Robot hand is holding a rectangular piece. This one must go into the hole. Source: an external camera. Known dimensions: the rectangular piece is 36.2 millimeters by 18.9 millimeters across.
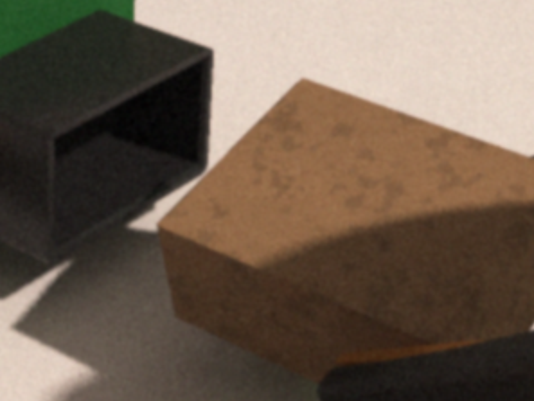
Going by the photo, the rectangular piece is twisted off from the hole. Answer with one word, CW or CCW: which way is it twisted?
CCW
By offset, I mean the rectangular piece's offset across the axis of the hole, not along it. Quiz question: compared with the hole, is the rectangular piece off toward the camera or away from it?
Toward it
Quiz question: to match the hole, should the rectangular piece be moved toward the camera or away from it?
Away from it
